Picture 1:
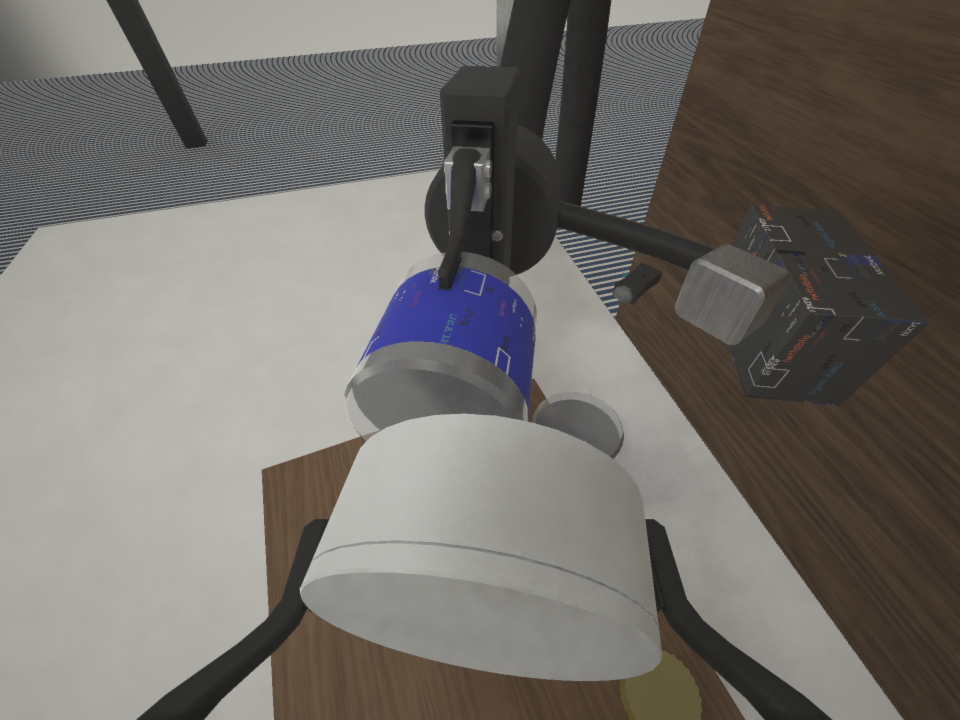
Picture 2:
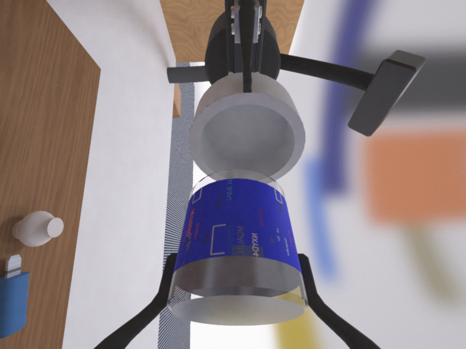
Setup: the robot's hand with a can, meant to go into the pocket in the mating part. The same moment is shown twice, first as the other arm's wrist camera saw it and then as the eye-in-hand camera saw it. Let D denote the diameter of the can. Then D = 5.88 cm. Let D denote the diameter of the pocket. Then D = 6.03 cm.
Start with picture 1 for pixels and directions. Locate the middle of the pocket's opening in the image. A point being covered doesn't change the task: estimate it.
(492, 501)
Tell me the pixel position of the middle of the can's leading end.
(432, 429)
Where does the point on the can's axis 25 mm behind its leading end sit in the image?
(449, 372)
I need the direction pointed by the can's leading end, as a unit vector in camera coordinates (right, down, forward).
[-0.15, 0.70, -0.70]
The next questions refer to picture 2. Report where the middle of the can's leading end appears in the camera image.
(237, 200)
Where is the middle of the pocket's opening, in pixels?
(246, 149)
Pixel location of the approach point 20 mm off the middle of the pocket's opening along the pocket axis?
(247, 170)
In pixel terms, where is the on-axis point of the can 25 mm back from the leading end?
(237, 237)
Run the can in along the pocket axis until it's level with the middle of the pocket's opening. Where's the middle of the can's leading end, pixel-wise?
(237, 174)
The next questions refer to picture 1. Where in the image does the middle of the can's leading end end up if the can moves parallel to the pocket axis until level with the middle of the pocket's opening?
(412, 499)
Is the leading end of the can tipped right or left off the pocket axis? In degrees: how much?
0 degrees
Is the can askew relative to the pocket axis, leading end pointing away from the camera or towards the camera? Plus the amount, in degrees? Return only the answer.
0 degrees
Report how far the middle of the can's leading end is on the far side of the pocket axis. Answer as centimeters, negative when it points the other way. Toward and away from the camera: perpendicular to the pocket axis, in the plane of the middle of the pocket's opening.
0.9
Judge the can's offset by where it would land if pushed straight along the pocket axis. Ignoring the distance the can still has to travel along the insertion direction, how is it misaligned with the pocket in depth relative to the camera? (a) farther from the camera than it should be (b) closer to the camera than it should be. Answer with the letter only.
a
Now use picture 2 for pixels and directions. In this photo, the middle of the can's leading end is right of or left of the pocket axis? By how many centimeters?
0.7 cm left
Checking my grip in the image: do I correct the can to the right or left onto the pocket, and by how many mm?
Right, 7 mm
